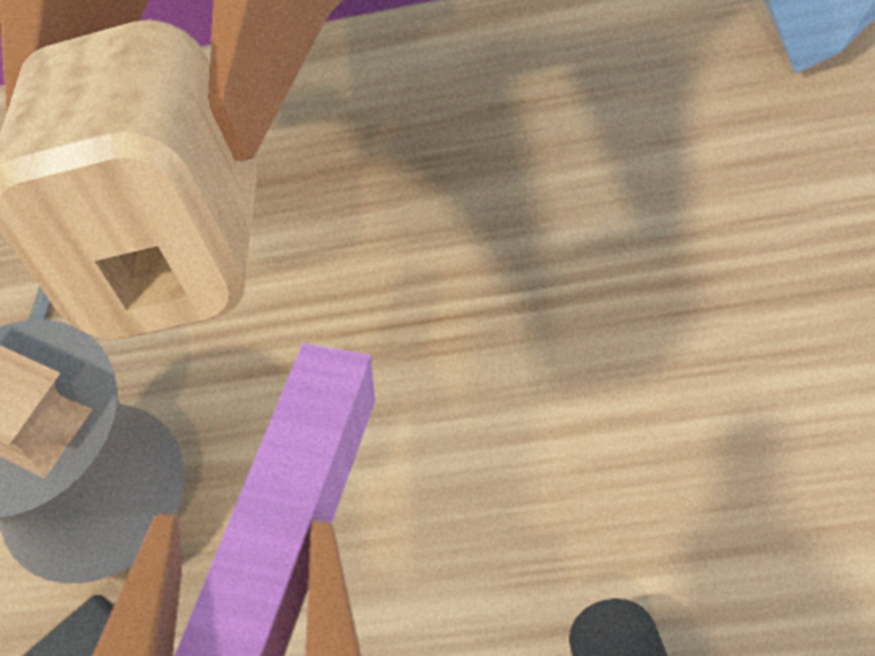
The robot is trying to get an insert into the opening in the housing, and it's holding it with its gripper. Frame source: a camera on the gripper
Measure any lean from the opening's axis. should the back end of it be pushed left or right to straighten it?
right
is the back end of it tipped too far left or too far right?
left
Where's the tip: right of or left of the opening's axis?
right
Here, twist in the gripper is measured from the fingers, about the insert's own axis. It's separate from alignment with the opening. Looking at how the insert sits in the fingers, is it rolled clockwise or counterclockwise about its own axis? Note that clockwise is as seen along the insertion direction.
counterclockwise
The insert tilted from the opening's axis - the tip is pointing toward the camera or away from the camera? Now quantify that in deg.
toward, 6°
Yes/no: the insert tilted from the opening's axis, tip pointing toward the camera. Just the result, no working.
yes
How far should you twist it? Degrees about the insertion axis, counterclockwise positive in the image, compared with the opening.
+14
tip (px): (339, 372)
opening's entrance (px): (141, 279)
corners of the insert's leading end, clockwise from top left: (302, 343), (370, 355), (375, 401), (310, 389)
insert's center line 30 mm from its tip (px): (260, 579)
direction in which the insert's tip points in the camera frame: [0.25, -0.82, 0.52]
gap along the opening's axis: 15.0 mm
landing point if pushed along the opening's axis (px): (342, 287)
